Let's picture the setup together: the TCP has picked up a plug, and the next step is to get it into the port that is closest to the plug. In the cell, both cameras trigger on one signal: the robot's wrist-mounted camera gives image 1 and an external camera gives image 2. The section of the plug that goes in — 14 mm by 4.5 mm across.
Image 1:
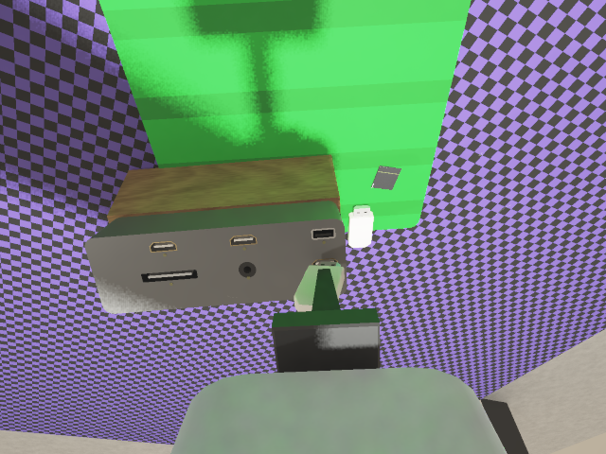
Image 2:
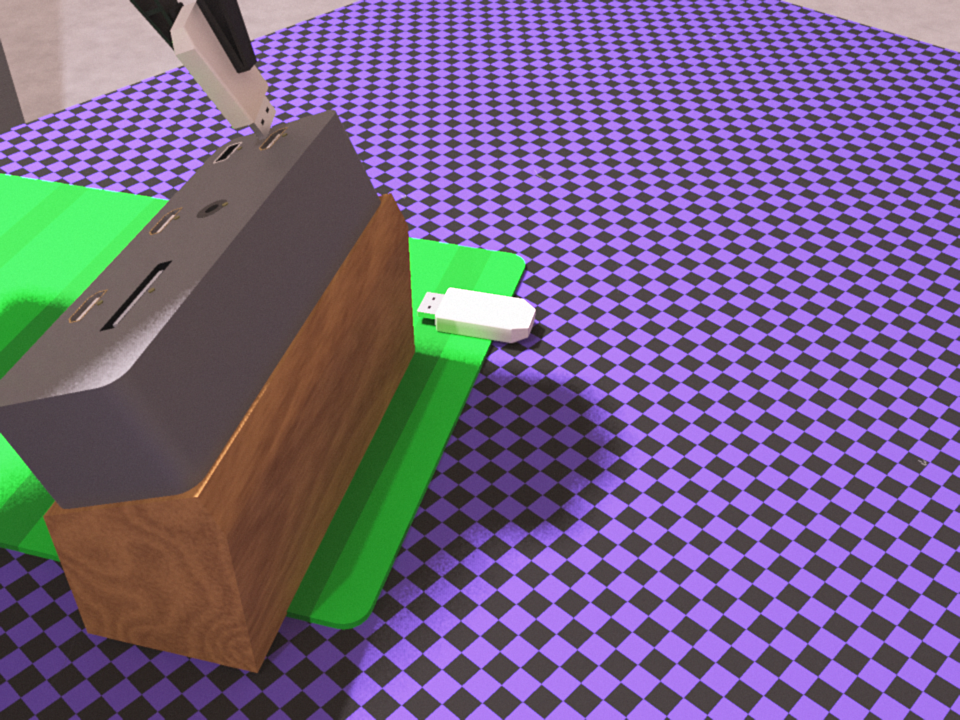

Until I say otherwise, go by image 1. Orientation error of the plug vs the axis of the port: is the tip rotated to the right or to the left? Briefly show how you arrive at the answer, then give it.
Tip at [329, 264]
10 mm back along its center line: [326, 272]
If it were straight, that would be at [330, 272]
The difference has a component of 4.7 px to the left
At about 1.75 px/mm, that's 4.7 / 1.75 = 2.7 mm
Its back end leans asin(2.7 / 10) = 16° that way, so its tip points to the right
So: Right

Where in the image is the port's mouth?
[325, 263]

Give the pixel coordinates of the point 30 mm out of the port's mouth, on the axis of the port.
[329, 288]

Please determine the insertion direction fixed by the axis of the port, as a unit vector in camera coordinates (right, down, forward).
[-0.03, -0.35, 0.94]

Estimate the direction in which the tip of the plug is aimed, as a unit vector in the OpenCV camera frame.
[0.24, -0.38, 0.90]

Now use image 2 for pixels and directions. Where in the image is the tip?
[266, 126]

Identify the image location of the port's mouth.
[272, 139]

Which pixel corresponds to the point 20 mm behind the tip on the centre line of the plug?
[233, 82]

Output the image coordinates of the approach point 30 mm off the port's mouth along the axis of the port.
[229, 60]

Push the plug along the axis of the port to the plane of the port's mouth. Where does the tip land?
[272, 137]

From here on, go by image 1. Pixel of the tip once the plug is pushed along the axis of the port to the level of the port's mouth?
[328, 261]

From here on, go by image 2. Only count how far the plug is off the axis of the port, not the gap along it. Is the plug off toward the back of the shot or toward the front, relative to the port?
Toward the back

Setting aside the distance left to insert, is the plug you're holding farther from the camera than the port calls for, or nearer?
Farther

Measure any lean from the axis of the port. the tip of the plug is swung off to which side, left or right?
right

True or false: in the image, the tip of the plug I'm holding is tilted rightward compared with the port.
True
